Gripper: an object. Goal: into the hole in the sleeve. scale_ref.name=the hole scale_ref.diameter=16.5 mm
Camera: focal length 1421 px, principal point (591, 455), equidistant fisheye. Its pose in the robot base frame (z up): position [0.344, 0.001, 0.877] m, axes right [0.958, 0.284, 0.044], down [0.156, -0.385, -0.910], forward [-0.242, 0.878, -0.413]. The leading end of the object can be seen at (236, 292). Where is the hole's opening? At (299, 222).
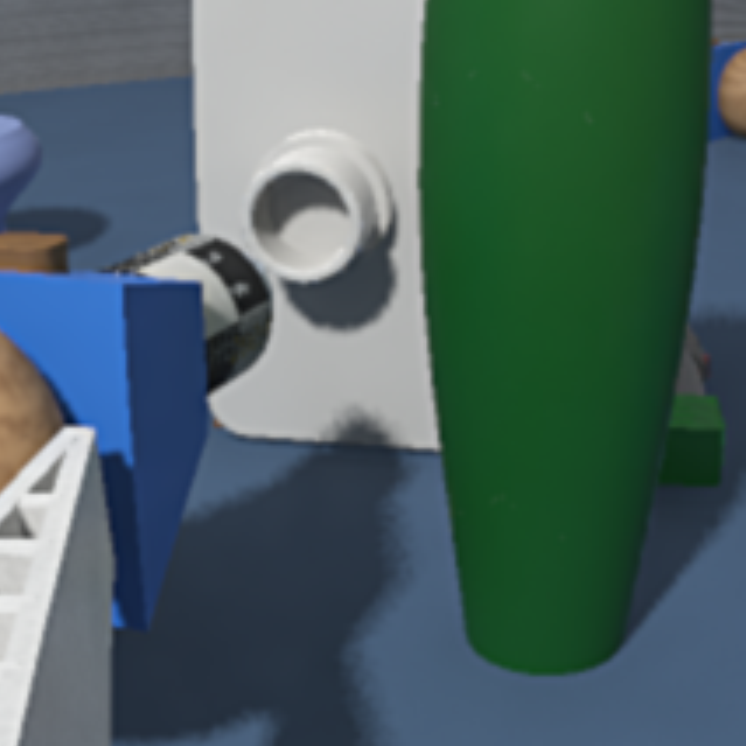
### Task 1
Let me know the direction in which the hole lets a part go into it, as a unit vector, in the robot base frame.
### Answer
[-0.21, 0.98, 0.00]
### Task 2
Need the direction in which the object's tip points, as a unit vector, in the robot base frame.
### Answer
[-0.06, 1.00, -0.06]
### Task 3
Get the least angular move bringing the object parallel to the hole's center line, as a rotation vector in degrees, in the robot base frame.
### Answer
[4, 1, 9]
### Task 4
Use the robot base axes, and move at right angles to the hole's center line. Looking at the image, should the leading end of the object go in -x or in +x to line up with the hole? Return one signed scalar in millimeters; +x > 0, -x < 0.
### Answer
0.6
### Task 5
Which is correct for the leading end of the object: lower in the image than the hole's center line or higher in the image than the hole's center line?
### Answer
Lower
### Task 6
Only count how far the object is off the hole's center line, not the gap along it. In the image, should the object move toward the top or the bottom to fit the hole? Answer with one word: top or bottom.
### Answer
top
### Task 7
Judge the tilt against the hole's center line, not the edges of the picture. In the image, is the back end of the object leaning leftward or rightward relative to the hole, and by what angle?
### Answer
Leftward, 9°
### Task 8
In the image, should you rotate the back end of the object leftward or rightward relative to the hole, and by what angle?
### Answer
Rightward, 9°
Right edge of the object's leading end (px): (272, 294)
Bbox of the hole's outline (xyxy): [251, 173, 348, 271]
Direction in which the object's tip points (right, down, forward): [0.23, -0.33, 0.91]
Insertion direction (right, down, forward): [0.08, -0.41, 0.91]
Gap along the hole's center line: 31.6 mm
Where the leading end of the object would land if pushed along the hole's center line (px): (296, 233)
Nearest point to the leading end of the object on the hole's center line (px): (239, 280)
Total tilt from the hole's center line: 9°
